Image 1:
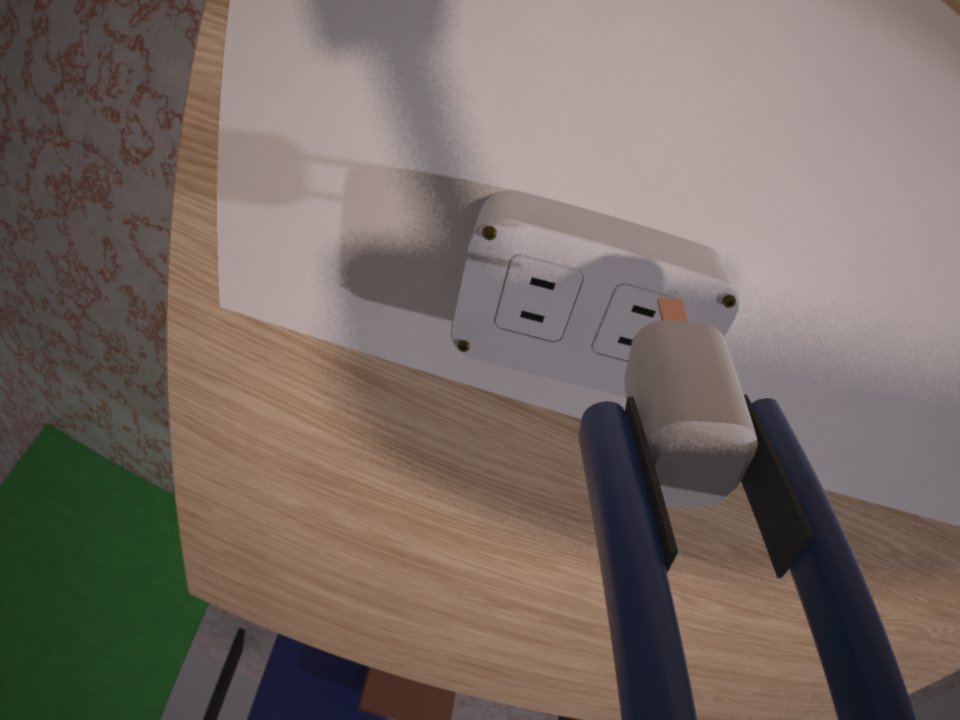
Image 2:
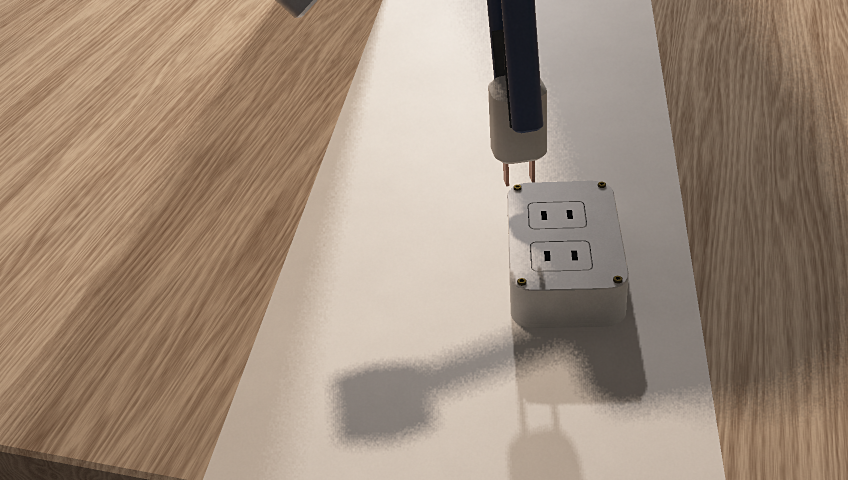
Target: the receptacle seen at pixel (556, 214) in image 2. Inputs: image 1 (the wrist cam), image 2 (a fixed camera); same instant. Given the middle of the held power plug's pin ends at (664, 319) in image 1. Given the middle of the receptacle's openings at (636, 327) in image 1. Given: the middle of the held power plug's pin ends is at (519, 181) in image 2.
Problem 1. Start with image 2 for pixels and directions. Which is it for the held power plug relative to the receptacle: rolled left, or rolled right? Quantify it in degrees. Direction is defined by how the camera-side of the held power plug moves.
right, 11°
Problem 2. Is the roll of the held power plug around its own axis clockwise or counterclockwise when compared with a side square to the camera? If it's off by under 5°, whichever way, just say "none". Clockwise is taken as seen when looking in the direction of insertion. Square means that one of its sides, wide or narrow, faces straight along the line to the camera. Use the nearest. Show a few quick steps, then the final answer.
Across its tip, its midline runs from (504, 183) to (533, 179)
Square to the camera, that would run from (504, 181) to (533, 181)
So it's rolled about 12° counterclockwise
=> counterclockwise
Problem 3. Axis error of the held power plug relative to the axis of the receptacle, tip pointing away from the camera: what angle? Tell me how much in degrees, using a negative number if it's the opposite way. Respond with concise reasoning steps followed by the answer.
Tip at (519, 181)
20 mm back along its center line: (518, 145)
If it were straight, that would be at (518, 146)
The difference has a component of 0.4 px farther from the camera
At about 1.12 px/mm, that's 0.4 / 1.12 = 0.4 mm
Its back end leans asin(0.4 / 20) = 1° that way, so its tip points closer to the camera
=> -1
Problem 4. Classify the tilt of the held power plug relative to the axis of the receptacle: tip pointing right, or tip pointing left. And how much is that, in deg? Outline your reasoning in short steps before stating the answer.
Tip at (519, 181)
20 mm back along its center line: (518, 145)
If it were straight, that would be at (518, 146)
The difference has a component of 0.2 px left
At about 2.13 px/mm, that's 0.2 / 2.13 = 0.1 mm
Its back end leans asin(0.1 / 20) = 0° that way
=> 0°
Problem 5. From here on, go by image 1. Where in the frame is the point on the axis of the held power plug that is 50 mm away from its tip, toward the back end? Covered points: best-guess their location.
(694, 465)
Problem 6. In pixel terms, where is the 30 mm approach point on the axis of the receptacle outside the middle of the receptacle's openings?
(644, 390)
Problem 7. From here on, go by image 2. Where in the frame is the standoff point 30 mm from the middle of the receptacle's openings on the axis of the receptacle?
(557, 164)
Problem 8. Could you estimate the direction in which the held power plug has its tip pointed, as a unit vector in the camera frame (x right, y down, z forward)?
[0.08, 0.80, 0.59]
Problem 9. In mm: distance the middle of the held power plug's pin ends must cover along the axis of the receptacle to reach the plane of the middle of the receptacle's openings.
21.3 mm
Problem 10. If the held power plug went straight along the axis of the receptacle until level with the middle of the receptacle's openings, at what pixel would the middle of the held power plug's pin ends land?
(519, 216)
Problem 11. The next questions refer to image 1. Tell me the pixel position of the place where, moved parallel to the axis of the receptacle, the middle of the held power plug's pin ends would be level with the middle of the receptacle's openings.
(655, 279)
